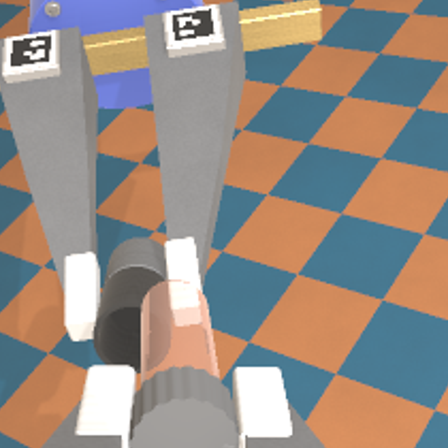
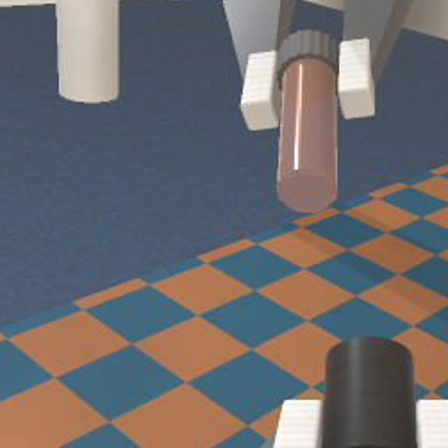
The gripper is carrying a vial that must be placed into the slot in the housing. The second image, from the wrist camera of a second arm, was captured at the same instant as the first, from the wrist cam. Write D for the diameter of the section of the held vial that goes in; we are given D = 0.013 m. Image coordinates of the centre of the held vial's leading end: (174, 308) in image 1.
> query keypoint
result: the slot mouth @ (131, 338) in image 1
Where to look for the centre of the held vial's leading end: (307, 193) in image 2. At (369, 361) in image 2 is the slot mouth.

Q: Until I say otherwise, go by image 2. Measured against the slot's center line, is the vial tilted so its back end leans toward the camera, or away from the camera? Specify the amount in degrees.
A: Away, 1.1°
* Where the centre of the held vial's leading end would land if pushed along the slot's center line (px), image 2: (298, 308)
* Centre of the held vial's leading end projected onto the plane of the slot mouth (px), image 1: (176, 255)
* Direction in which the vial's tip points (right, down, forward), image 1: [-0.03, -0.26, 0.96]
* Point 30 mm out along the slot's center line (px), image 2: (369, 249)
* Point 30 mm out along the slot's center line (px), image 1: (123, 401)
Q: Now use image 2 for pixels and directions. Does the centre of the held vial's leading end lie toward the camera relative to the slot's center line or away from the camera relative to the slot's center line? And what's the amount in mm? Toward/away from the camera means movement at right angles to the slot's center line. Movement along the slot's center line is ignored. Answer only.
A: Toward, 17.7 mm
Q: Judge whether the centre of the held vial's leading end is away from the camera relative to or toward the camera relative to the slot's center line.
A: Toward
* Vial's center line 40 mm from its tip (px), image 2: (309, 79)
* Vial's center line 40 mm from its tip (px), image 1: (182, 413)
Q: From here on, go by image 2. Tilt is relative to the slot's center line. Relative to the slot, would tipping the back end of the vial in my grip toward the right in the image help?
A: Yes
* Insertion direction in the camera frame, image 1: [0.01, -0.25, 0.97]
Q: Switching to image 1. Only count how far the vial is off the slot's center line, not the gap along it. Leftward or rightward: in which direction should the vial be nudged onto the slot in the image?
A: Leftward
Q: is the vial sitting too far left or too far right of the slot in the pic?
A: too far right
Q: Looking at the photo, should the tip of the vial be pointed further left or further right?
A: It should be pointed further right.
